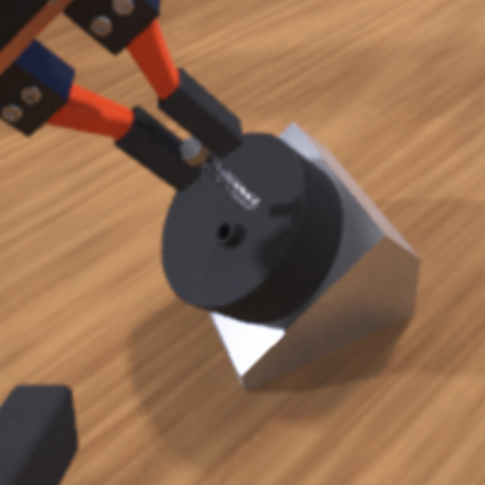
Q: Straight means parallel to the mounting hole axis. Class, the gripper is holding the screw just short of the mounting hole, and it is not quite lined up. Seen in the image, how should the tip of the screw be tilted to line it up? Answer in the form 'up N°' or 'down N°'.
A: up 8°
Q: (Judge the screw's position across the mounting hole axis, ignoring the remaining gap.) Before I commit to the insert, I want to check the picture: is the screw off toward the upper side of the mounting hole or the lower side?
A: It's off toward the upper side in the picture.
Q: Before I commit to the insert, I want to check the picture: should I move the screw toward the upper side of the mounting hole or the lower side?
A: Move it toward the lower side in the picture.
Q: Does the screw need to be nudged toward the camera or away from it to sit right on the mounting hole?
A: Away from it
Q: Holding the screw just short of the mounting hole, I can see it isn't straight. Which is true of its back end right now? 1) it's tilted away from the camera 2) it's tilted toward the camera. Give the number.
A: 2
